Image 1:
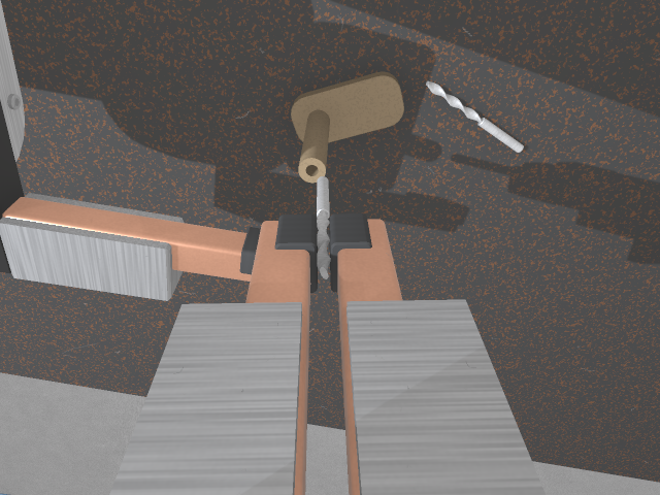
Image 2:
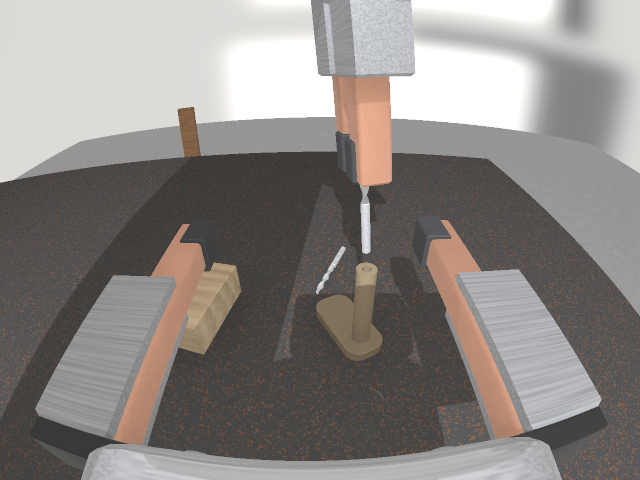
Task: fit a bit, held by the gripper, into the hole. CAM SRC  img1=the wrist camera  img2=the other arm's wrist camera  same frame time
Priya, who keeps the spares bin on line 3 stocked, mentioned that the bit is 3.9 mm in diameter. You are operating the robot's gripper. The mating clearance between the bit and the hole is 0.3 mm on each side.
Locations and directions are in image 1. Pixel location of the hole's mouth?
(312, 170)
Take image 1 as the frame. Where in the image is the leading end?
(322, 181)
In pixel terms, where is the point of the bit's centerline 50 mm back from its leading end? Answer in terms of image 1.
(323, 265)
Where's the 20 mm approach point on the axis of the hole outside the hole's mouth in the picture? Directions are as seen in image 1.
(308, 200)
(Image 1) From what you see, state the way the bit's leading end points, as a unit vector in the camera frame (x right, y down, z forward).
[-0.02, -0.54, 0.84]
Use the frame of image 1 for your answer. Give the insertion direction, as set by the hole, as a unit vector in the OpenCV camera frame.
[0.03, -0.59, 0.80]
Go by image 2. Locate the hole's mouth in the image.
(366, 269)
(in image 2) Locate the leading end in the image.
(366, 251)
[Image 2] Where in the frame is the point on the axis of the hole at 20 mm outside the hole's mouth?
(370, 230)
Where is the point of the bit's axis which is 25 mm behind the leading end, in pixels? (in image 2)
(364, 200)
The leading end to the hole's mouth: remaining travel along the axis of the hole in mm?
6.5 mm
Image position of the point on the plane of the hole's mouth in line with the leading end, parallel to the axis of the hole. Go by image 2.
(365, 263)
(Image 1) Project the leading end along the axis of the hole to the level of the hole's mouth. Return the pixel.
(323, 172)
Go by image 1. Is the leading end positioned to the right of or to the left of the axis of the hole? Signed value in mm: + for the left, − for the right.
-4.0
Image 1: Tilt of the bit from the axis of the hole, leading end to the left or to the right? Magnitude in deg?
left, 2°
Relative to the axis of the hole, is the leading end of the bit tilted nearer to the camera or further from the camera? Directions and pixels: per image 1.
further
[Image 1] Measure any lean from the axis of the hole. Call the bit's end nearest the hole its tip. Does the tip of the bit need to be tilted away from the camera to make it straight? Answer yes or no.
no
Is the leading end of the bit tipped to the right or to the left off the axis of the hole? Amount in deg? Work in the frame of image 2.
right, 5°
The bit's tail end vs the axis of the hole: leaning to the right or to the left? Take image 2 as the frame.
left
